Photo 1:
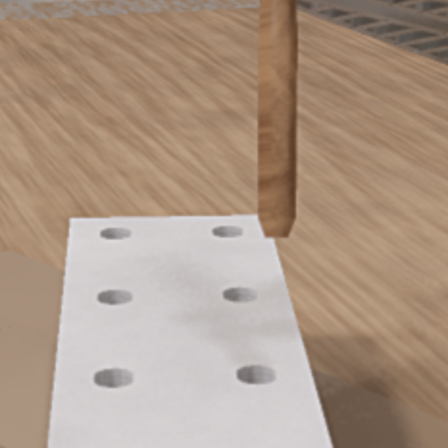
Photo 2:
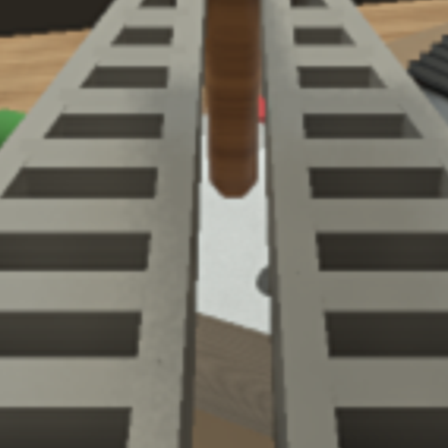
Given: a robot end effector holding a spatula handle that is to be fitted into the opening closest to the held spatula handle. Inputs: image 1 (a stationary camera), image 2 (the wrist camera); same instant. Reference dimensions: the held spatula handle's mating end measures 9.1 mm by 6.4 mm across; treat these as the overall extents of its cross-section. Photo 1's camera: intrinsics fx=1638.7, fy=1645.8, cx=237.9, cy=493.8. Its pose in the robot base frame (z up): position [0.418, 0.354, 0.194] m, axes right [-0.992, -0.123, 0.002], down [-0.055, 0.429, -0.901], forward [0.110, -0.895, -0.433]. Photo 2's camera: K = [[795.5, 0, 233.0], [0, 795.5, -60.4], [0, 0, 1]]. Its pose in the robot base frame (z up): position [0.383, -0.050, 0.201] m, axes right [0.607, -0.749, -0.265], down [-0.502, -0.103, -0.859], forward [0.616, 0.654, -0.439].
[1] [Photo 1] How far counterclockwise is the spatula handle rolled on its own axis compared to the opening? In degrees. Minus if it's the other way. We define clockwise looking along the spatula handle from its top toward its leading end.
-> 25
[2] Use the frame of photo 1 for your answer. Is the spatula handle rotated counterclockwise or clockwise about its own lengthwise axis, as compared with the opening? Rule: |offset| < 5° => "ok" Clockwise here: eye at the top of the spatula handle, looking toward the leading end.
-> Counterclockwise
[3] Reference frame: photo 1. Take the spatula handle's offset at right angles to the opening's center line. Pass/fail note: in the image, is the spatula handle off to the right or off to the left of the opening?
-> Off to the right
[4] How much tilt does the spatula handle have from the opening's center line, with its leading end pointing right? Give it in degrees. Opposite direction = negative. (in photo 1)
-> 0
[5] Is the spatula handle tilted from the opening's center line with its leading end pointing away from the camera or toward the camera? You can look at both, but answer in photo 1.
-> Toward
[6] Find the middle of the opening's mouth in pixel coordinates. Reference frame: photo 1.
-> x=256, y=374
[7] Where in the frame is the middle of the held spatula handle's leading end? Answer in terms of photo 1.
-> x=276, y=238
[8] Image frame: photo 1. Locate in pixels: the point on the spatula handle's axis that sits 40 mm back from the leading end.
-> x=277, y=30
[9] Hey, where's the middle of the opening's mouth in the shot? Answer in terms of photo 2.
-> x=281, y=280
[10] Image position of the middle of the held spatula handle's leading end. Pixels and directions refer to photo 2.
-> x=233, y=190
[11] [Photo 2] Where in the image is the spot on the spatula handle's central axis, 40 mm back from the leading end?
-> x=233, y=27
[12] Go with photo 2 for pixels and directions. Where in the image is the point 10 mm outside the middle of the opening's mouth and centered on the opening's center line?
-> x=269, y=246
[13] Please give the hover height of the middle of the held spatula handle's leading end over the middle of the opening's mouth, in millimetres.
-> 29.1 mm
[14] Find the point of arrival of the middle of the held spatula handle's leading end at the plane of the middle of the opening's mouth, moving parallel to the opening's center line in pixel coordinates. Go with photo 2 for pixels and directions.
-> x=272, y=296
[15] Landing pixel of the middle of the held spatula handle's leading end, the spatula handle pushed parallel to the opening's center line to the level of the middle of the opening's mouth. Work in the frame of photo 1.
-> x=274, y=375
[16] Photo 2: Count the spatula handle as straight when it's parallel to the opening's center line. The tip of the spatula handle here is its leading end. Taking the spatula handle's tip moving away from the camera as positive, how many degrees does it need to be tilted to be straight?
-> -13°
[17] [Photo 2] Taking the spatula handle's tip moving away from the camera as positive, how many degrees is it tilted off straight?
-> 13°
